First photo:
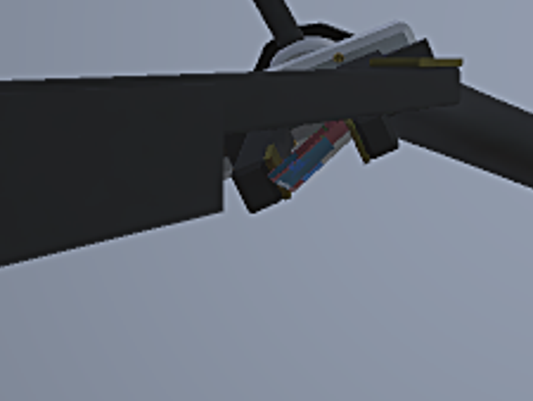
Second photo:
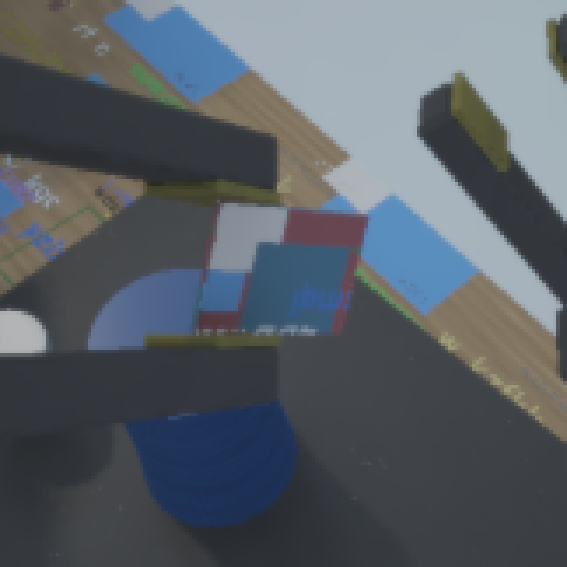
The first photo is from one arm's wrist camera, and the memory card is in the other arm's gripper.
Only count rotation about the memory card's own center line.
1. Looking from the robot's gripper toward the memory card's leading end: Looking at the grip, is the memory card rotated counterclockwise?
no
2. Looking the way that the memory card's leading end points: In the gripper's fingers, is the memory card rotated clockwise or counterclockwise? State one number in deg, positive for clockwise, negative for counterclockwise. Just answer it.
20.6
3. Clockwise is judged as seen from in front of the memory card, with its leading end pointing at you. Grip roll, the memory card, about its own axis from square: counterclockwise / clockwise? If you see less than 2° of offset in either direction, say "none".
counterclockwise
